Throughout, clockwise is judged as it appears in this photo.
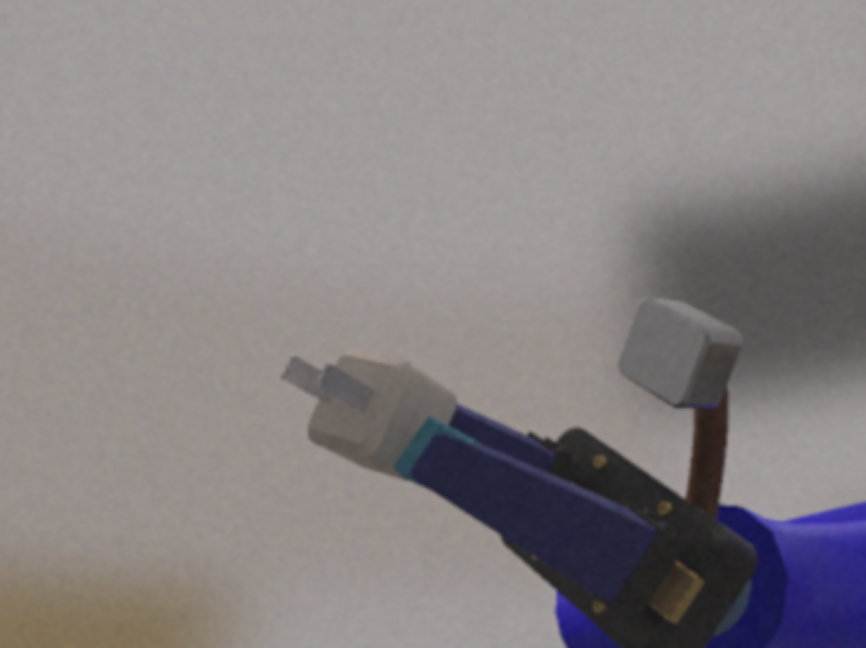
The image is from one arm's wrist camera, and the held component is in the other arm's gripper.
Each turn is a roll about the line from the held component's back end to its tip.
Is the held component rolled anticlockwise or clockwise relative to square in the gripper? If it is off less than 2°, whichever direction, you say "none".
Anticlockwise

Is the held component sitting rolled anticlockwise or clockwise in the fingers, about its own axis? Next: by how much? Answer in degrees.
18° anticlockwise
